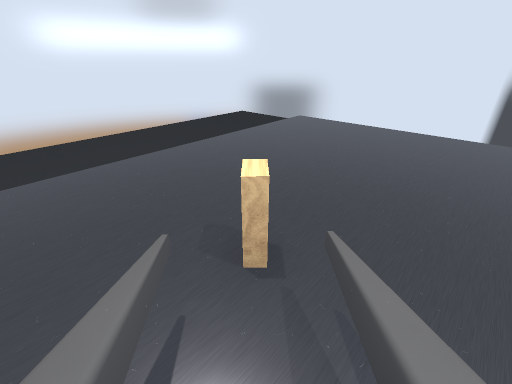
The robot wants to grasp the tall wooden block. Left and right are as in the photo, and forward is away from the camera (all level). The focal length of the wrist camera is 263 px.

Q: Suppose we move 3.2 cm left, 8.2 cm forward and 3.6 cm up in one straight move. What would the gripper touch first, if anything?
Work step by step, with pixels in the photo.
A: Path of the gripper's tip: (248, 239) to (215, 153)
Height above the table: 6.3 cm to 9.9 cm
Nothing is in the way.
Answer: Nothing
